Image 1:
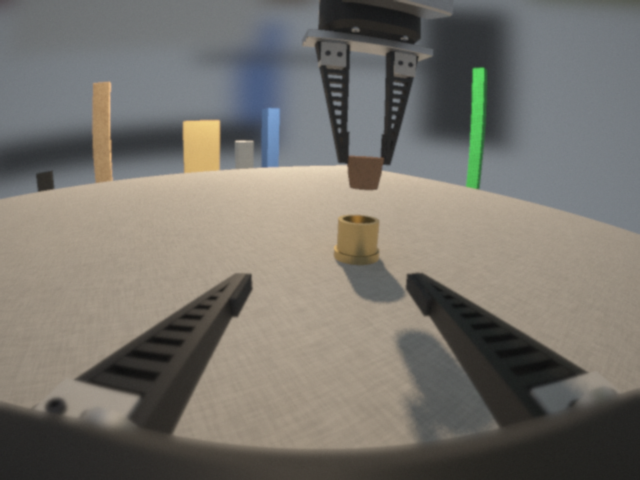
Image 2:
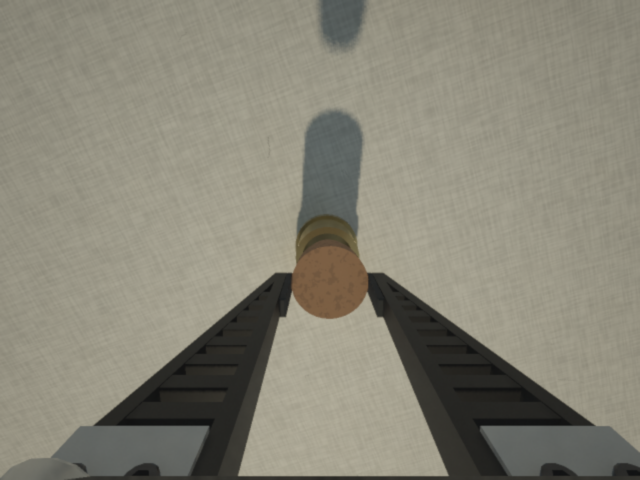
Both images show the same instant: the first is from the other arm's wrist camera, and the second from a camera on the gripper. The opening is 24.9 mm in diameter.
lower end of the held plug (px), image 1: [363, 188]
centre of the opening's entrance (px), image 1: [358, 219]
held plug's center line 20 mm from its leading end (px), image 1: [365, 160]
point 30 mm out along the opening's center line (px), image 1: [361, 179]
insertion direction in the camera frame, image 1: [-0.03, 0.95, 0.31]
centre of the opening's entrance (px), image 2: [327, 258]
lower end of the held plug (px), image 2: [328, 263]
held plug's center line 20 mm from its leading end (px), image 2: [329, 281]
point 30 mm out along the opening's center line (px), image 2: [329, 279]
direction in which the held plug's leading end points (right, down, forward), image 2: [0.00, -0.22, 0.97]
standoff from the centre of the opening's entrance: 24 mm
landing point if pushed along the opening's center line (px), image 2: [326, 248]
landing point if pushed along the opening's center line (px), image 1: [361, 221]
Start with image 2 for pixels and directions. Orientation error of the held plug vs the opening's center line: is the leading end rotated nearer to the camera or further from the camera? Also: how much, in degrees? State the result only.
0°
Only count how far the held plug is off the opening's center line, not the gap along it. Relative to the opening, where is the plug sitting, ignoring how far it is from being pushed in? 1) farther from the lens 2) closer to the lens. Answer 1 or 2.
2
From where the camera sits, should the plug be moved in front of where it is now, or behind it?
behind
